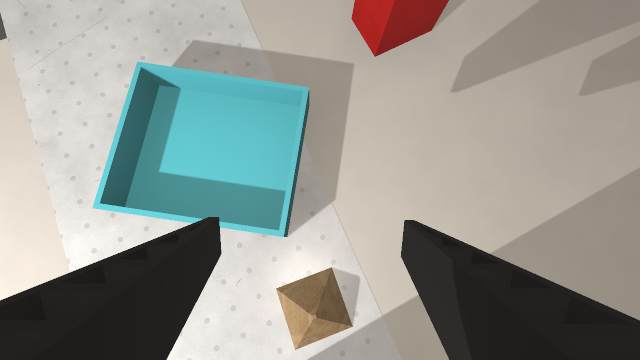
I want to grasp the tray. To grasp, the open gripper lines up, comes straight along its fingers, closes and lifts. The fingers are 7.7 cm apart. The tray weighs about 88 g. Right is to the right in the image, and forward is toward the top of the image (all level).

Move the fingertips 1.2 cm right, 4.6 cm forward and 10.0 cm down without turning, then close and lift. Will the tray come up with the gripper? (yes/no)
yes

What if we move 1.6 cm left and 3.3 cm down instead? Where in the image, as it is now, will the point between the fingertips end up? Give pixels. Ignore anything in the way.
(282, 236)

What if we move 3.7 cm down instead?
(312, 236)
